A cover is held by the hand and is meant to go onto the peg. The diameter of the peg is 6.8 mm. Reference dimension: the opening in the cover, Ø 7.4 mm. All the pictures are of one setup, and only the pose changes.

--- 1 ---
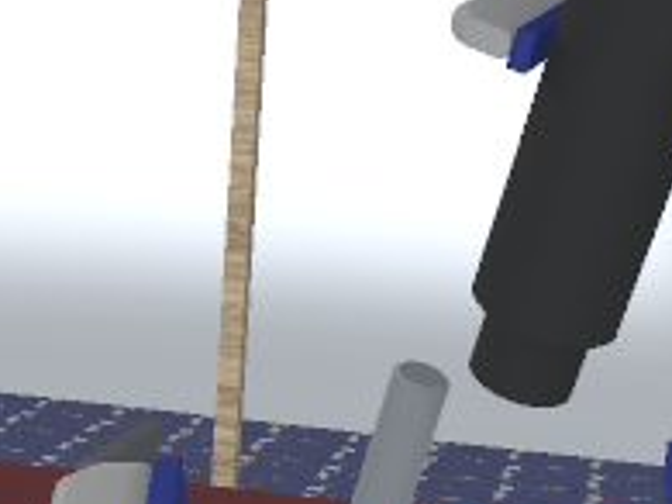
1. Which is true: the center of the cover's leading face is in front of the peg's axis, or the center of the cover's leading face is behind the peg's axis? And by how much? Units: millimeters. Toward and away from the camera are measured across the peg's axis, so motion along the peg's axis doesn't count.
in front, 1 mm
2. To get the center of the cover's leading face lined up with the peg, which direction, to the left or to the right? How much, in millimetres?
left, 11 mm
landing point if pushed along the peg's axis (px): (509, 409)

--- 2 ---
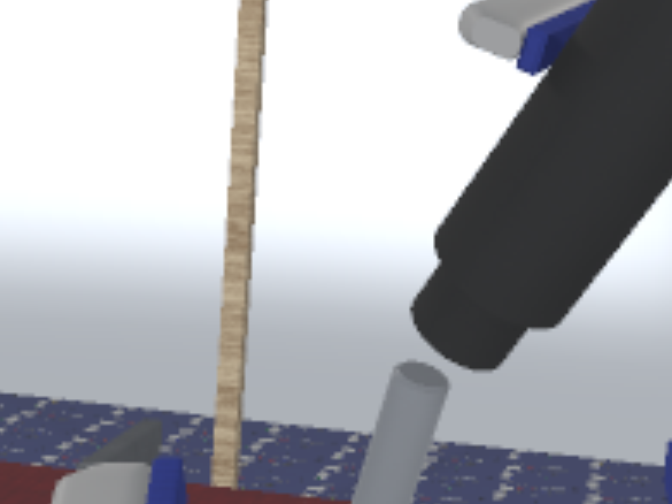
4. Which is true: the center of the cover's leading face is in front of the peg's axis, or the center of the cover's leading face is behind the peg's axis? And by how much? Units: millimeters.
in front, 2 mm
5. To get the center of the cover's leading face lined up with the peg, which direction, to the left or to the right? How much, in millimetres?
left, 2 mm
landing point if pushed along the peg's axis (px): (438, 388)

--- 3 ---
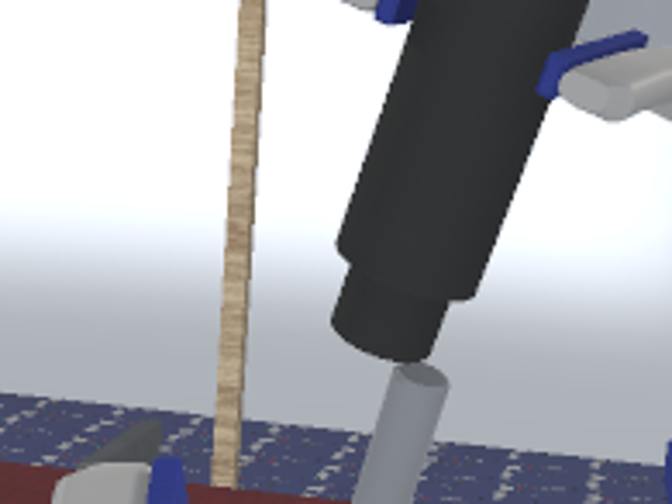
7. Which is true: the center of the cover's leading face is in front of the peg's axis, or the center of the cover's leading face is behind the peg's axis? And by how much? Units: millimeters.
behind, 1 mm
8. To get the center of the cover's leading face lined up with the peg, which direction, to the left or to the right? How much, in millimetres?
right, 6 mm
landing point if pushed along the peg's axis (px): (375, 353)

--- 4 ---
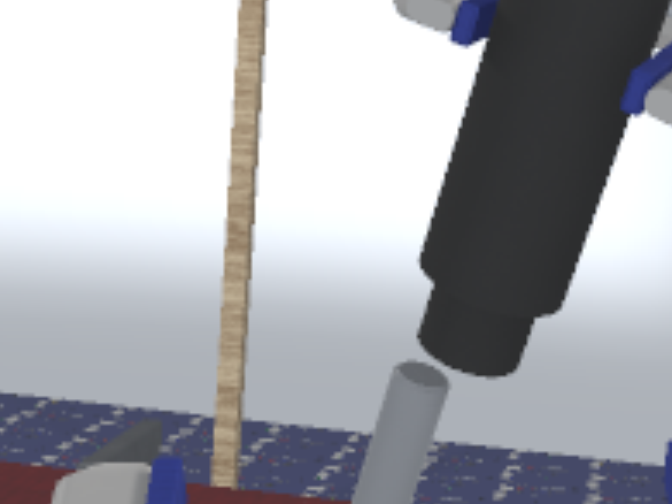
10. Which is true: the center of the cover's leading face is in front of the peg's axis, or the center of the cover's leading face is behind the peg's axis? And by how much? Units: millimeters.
behind, 1 mm
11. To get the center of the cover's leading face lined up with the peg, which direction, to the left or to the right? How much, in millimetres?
left, 4 mm
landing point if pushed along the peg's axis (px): (458, 380)

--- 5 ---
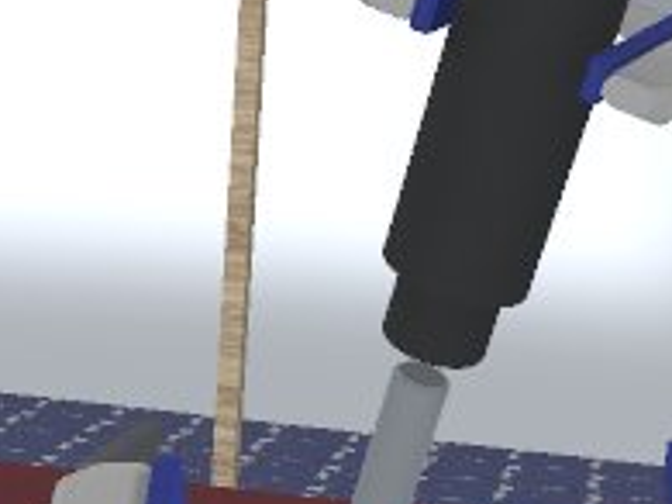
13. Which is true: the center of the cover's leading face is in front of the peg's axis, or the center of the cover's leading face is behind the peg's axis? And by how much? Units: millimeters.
0 mm
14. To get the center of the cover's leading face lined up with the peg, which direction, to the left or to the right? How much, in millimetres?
0 mm
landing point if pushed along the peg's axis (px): (422, 374)
